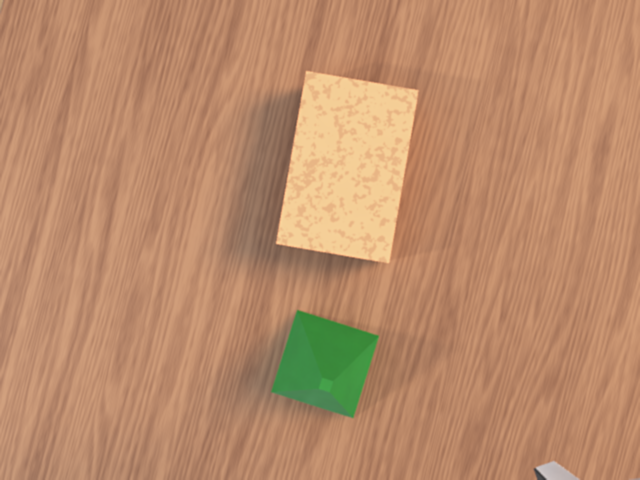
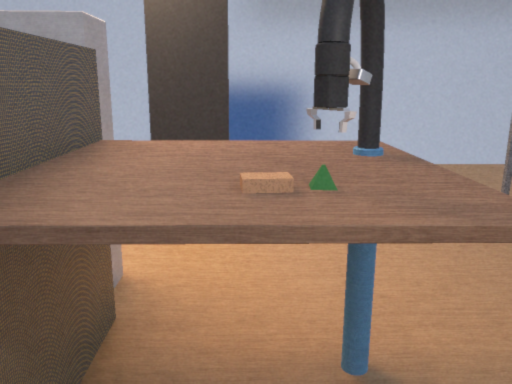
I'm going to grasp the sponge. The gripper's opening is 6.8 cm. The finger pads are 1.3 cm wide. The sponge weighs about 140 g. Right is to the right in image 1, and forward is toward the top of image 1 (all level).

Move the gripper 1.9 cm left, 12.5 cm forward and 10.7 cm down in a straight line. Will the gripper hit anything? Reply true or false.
true
